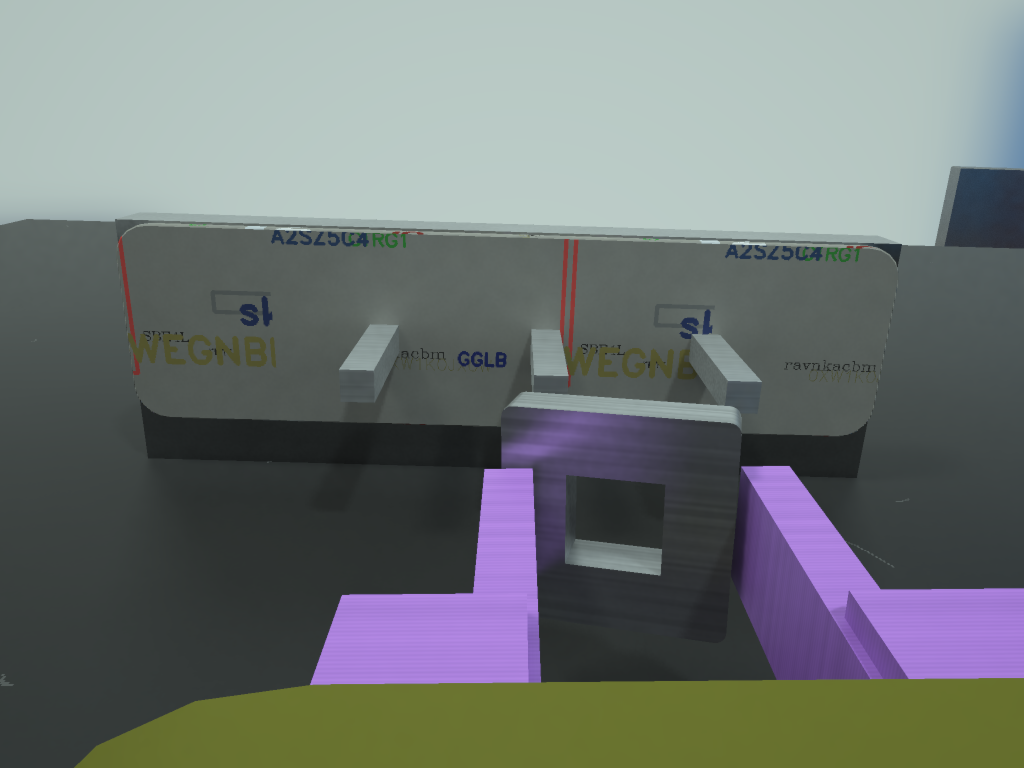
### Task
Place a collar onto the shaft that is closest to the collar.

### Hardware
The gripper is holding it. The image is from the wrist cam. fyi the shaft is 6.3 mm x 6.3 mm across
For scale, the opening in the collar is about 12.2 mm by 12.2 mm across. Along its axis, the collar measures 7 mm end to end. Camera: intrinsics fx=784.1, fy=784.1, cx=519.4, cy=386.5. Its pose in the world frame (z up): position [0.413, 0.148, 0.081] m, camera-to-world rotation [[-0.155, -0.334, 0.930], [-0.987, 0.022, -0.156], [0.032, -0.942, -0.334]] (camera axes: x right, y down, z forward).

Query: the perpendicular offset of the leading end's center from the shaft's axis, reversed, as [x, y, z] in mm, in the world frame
[1.2, 7.8, 0.4]
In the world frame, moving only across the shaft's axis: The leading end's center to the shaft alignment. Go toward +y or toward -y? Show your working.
Move to the right ≈ -7.6 mm, along [-0.15, -0.96, 0.23]
Move away from the viewer ≈ -2.2 mm, along [-0.03, -0.22, -0.97]
y: -7.6 × -0.96 + -2.2 × -0.22 = 7.8 mm
Final answer: +y
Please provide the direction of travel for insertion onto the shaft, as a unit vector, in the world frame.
[0.99, -0.15, 0.00]
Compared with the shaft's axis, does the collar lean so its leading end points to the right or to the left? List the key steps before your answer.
Leading end at (621, 502)
10 mm back along its center line: (610, 534)
If it were straight, that would be at (631, 541)
The difference has a component of 19.8 px to the left
At about 8.25 px/mm, that's 19.8 / 8.25 = 2.4 mm
Its back end leans asin(2.4 / 10) = 14° that way, so its leading end points to the right
Final answer: right
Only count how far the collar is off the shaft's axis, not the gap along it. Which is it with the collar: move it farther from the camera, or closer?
Move it closer to the camera, 2.2 mm.
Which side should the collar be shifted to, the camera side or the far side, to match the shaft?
The camera side, 2.2 mm.
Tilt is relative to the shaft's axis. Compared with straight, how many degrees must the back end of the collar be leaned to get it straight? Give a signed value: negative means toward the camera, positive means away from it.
+7°
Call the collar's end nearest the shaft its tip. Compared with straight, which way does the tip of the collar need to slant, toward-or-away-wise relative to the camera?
Toward the camera
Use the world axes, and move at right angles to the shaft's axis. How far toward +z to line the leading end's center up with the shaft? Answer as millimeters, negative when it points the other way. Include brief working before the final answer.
Move to the right ≈ -7.6 mm, along [-0.15, -0.96, 0.23]
Move away from the viewer ≈ -2.2 mm, along [-0.03, -0.22, -0.97]
z: -7.6 × 0.23 + -2.2 × -0.97 = 0.4 mm
Final answer: 0.4
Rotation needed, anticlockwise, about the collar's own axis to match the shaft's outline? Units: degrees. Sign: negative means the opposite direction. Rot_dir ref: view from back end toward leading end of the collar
-2
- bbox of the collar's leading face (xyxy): [516, 390, 742, 614]
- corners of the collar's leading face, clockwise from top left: (516, 390), (742, 406), (726, 614), (516, 585)
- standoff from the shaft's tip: 41.7 mm
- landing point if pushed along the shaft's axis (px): (593, 395)
